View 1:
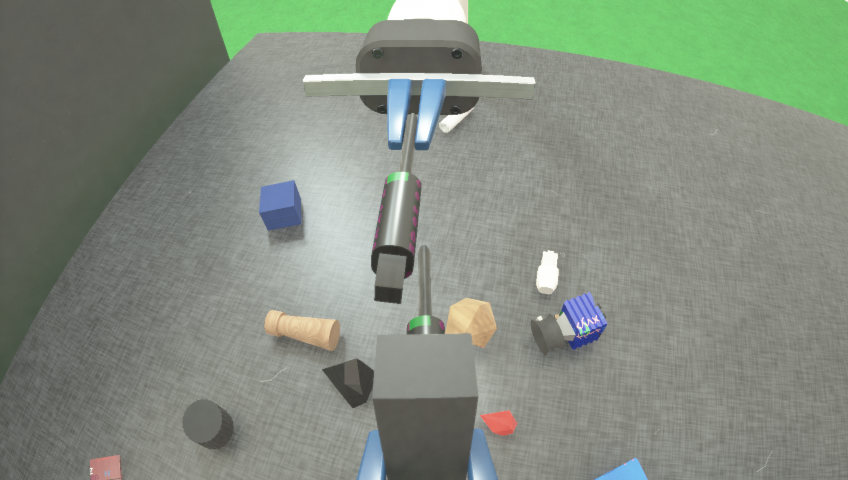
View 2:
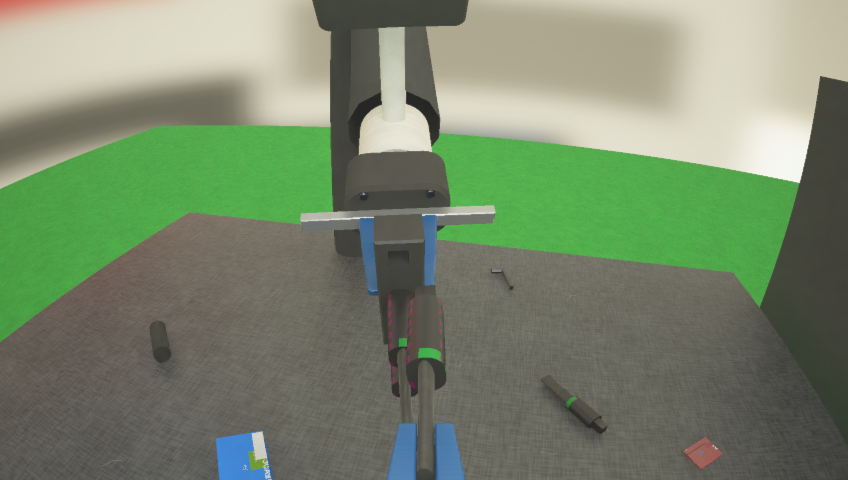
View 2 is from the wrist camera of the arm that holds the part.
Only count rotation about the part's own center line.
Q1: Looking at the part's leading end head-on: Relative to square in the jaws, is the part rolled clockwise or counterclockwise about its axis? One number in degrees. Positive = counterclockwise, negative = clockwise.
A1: -7
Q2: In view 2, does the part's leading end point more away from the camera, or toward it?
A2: Away
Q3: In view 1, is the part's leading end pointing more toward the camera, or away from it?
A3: Toward
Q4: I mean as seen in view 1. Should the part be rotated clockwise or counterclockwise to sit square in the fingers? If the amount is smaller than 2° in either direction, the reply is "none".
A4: Counterclockwise
